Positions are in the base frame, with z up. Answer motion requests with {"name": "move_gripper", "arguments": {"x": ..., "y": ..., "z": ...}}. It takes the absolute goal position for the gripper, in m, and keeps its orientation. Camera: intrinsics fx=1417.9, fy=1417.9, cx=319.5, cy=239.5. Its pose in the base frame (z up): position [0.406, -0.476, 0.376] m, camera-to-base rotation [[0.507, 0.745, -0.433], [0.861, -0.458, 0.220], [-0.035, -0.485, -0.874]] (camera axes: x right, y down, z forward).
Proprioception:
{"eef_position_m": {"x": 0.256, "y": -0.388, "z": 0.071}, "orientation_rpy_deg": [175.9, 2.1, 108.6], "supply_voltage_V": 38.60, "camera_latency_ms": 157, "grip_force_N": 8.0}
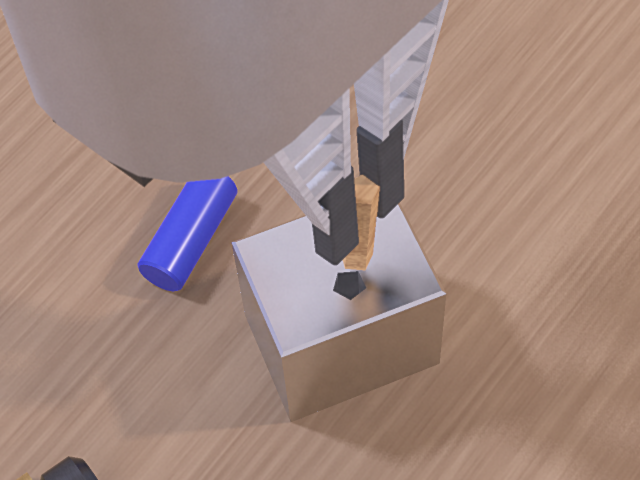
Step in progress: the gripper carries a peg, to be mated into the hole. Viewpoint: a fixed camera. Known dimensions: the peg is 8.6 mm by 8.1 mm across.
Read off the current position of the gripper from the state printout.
{"x": 0.256, "y": -0.388, "z": 0.071}
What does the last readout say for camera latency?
157 ms
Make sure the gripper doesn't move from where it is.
{"name": "move_gripper", "arguments": {"x": 0.256, "y": -0.388, "z": 0.071}}
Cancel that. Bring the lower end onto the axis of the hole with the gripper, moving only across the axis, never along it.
{"name": "move_gripper", "arguments": {"x": 0.258, "y": -0.392, "z": 0.071}}
